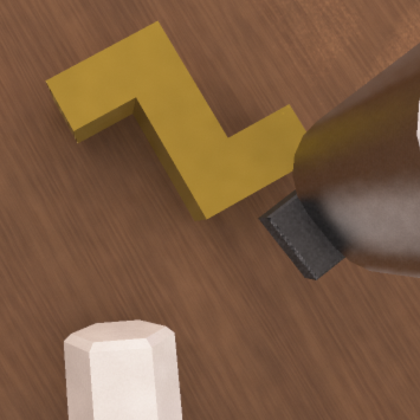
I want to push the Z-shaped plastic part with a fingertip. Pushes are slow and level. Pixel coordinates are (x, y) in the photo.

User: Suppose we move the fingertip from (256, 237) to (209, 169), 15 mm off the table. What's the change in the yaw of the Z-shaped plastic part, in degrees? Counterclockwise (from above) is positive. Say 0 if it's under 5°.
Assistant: 0

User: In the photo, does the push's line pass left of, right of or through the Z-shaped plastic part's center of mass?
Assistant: Through it

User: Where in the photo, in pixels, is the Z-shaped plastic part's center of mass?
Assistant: (177, 125)

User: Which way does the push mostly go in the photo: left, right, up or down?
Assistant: up
